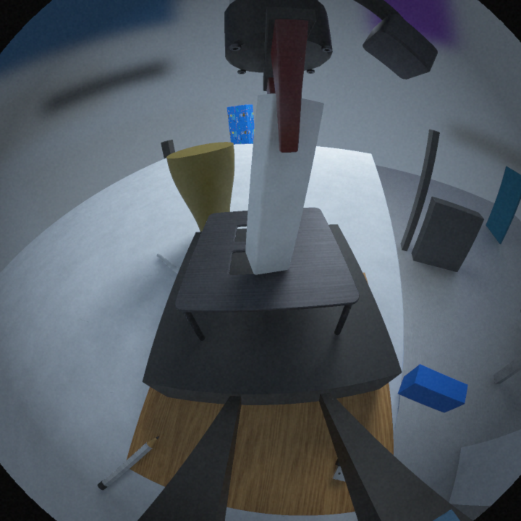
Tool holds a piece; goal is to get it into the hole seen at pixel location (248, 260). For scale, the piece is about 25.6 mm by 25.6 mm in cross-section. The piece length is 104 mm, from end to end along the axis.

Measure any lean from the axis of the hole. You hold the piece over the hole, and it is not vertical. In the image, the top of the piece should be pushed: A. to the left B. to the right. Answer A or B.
A
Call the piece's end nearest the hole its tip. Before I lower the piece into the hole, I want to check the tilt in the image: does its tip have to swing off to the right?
Yes
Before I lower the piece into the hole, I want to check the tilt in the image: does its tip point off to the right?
No
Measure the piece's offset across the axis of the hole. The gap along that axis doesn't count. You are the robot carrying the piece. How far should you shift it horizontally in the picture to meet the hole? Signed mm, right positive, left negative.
-13.4 mm
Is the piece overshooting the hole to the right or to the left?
right
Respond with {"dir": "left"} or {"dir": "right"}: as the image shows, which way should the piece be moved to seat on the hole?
{"dir": "left"}
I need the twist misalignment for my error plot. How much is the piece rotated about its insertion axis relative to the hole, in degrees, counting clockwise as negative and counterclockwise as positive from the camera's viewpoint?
17°
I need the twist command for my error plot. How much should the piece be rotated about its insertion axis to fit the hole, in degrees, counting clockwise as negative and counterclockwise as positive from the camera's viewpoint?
-17°
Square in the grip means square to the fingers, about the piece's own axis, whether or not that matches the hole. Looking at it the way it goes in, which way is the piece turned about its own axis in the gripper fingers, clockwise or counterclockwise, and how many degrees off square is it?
18° counterclockwise
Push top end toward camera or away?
away
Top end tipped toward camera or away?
toward
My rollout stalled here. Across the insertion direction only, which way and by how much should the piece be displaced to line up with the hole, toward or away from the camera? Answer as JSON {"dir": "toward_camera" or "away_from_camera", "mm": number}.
{"dir": "away_from_camera", "mm": 4.1}
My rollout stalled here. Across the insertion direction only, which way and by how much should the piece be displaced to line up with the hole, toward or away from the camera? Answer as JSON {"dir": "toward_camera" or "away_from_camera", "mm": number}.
{"dir": "away_from_camera", "mm": 4.1}
